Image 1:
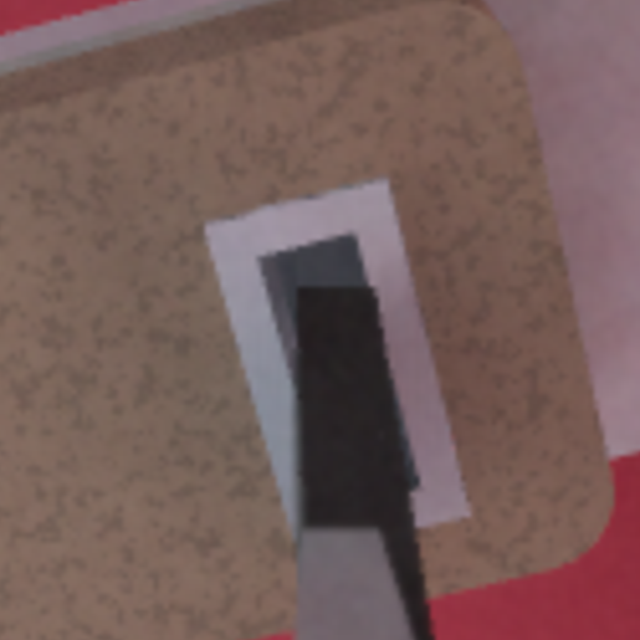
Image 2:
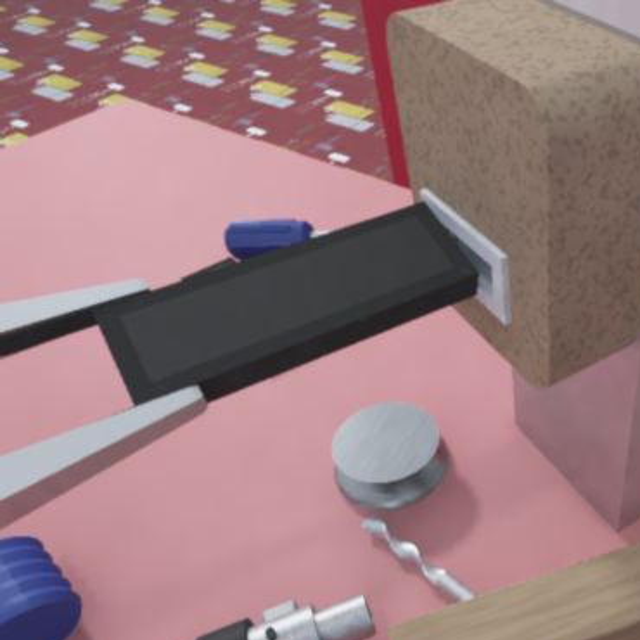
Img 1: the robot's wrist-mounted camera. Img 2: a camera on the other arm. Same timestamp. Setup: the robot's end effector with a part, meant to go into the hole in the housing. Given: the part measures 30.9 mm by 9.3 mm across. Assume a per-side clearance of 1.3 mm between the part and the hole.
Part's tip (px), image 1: (334, 409)
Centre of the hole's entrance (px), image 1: (341, 375)
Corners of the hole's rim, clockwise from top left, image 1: (256, 257), (355, 231), (421, 488), (327, 511)
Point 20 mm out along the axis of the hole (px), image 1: (346, 434)
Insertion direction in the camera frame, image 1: [0.00, -0.36, 0.93]
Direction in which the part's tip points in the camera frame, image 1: [0.00, -0.38, 0.93]
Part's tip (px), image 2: (450, 247)
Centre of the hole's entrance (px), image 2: (461, 256)
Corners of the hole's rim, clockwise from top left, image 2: (430, 213), (491, 266), (494, 301), (435, 247)
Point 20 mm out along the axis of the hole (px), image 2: (399, 280)
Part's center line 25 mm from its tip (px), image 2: (371, 276)
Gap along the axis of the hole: 1.5 mm
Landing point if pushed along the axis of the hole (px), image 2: (455, 245)
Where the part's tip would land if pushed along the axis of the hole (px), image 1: (333, 404)

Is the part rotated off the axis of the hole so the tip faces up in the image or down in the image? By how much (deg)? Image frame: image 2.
1° down

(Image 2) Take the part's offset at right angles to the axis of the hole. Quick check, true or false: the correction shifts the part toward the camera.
True

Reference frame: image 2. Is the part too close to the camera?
No.

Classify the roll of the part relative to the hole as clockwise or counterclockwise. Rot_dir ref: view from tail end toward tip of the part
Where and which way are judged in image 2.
Clockwise

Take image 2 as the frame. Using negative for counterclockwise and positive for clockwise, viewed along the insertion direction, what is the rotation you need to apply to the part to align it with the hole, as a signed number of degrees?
-15°

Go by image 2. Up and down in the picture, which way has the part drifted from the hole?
Up

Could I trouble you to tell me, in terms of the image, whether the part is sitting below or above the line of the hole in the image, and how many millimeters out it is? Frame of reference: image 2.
Above, 3.4 mm

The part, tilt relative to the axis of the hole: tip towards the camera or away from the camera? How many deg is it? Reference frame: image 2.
1° towards

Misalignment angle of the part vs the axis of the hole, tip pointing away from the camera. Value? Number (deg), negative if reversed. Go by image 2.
-1
